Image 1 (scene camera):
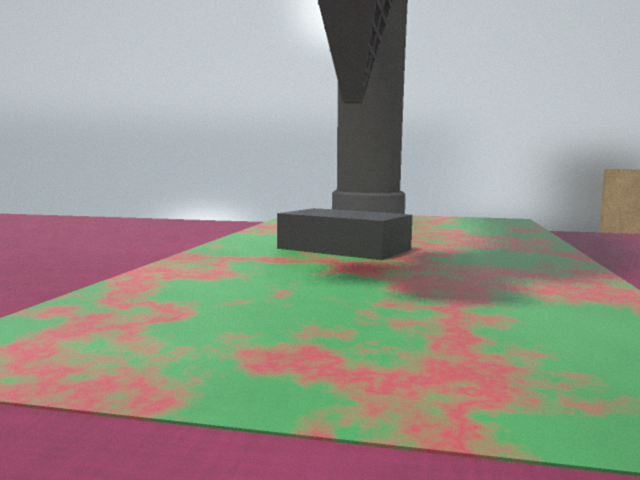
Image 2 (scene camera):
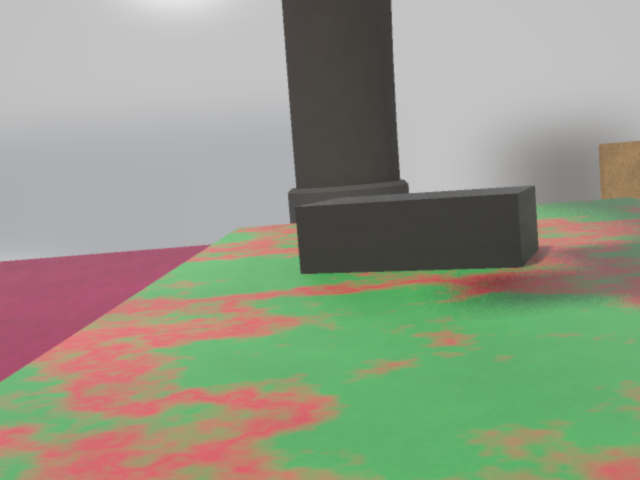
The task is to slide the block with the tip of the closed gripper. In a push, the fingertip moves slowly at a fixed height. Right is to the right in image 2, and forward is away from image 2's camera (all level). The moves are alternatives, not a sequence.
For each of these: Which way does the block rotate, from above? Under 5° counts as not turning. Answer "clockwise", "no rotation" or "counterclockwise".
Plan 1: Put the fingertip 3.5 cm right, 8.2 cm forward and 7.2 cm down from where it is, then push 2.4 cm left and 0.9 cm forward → no rotation
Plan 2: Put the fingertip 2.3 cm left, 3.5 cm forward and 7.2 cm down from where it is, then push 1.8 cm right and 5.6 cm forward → counterclockwise
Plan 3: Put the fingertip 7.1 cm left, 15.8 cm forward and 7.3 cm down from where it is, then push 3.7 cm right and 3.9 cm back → no rotation
